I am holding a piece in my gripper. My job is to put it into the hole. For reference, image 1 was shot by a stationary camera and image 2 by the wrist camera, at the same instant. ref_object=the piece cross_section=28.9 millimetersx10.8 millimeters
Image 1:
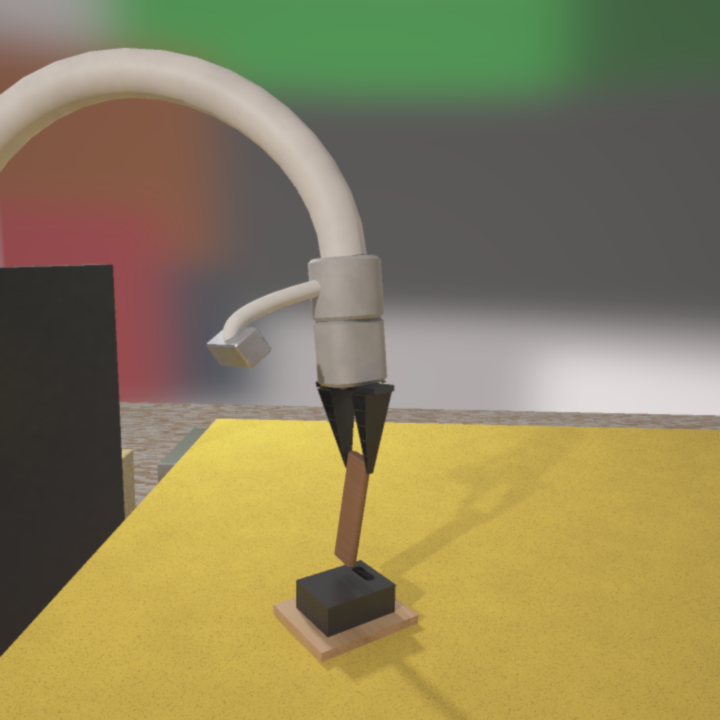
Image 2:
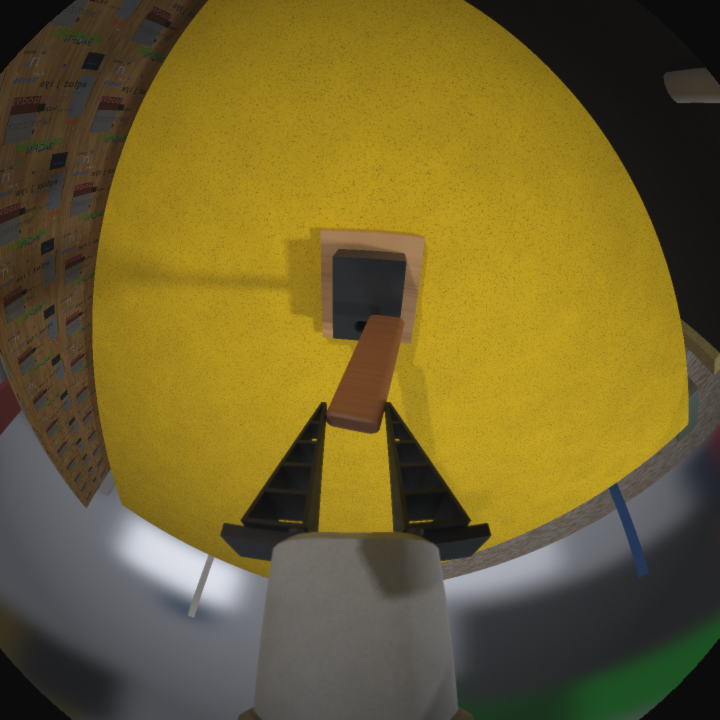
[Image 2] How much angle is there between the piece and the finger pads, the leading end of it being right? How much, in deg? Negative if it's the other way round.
14
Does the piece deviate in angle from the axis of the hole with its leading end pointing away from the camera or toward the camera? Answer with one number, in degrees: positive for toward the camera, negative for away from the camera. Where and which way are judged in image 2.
3
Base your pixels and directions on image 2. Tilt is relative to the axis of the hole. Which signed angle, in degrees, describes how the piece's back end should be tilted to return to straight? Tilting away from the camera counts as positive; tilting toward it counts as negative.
-3°
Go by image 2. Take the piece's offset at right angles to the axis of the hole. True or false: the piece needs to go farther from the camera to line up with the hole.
True
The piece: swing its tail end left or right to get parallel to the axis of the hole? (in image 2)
right
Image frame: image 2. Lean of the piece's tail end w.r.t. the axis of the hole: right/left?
left
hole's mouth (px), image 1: [363, 573]
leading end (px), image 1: [344, 560]
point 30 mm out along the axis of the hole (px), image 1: [364, 544]
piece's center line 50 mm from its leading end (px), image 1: [351, 513]
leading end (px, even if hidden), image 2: [386, 321]
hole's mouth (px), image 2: [371, 328]
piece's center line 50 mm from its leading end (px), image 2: [374, 357]
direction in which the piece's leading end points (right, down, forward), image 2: [0.25, -0.58, 0.77]
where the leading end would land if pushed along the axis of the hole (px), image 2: [386, 314]
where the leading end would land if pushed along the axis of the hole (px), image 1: [344, 571]
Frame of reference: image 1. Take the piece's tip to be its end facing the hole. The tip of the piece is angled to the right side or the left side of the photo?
It is angled to the left side.
